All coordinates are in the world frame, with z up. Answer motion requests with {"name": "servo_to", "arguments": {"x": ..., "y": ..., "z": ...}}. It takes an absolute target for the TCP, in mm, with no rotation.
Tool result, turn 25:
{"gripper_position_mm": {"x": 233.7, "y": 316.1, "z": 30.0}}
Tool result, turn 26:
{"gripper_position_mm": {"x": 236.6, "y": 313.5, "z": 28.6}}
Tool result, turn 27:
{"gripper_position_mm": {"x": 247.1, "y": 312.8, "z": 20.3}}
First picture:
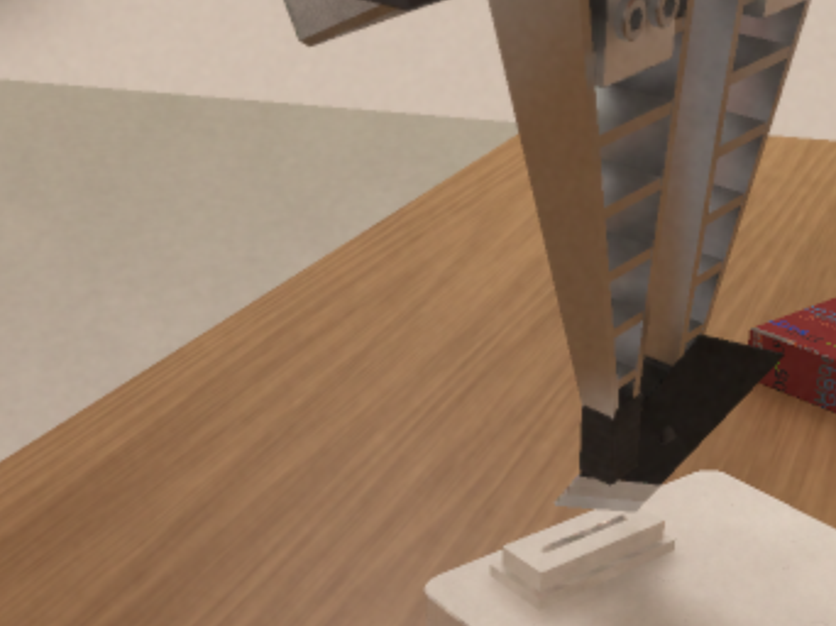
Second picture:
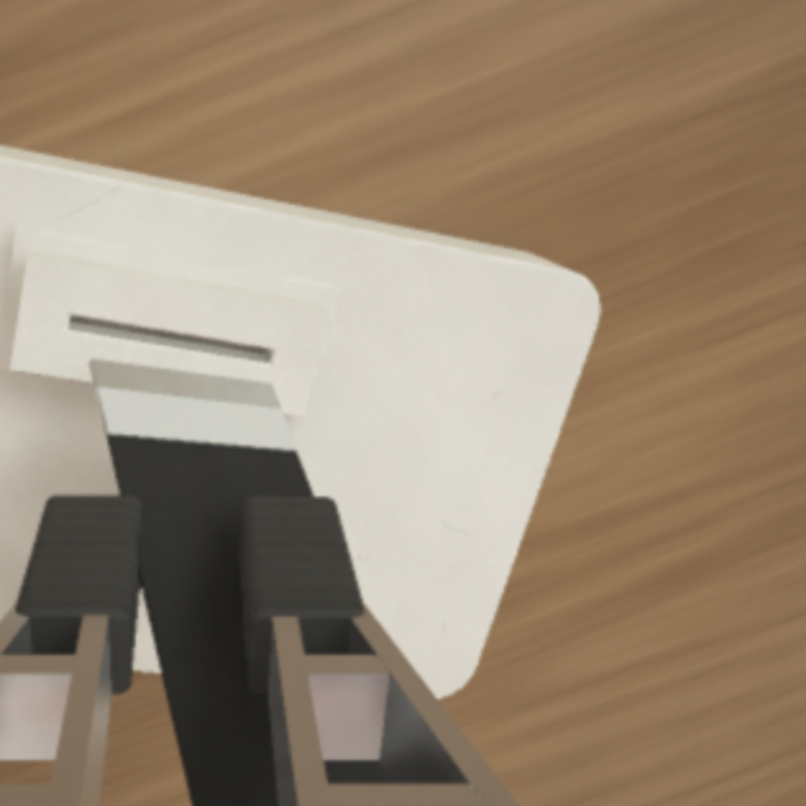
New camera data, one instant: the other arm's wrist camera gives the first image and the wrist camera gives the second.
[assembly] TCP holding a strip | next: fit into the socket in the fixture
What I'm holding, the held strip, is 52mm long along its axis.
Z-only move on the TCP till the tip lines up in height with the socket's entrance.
{"name": "servo_to", "arguments": {"x": 247.1, "y": 312.8, "z": 13.3}}
